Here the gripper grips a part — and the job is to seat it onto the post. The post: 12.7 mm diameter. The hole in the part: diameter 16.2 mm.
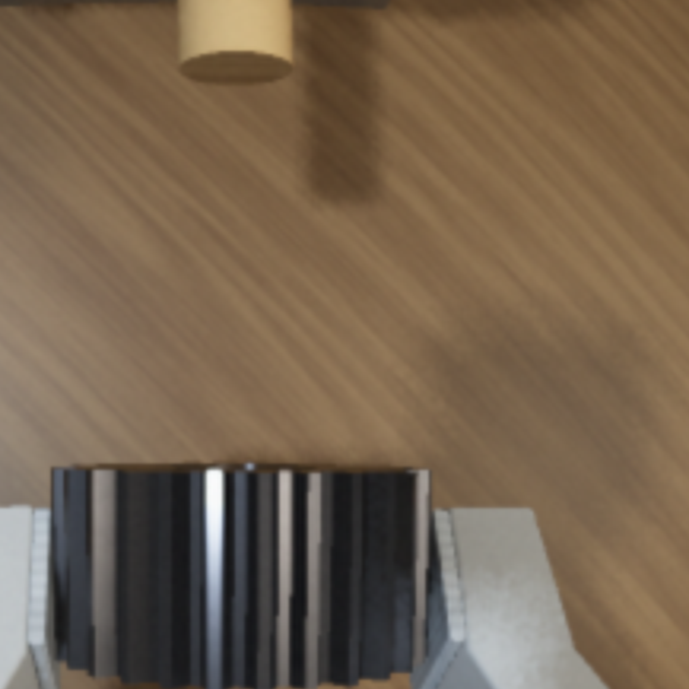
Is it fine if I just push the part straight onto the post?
Yes. It's lined up and straight, so push it straight on.
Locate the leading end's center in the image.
[241, 466]
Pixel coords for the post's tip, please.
[235, 69]
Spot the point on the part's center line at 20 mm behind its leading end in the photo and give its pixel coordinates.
[240, 648]
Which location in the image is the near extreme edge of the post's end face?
[235, 50]
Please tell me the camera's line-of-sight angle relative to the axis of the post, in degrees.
71°
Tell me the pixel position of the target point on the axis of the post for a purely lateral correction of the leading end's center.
[239, 466]
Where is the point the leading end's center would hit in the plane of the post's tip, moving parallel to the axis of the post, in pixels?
[237, 66]
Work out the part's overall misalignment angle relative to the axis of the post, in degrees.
0°
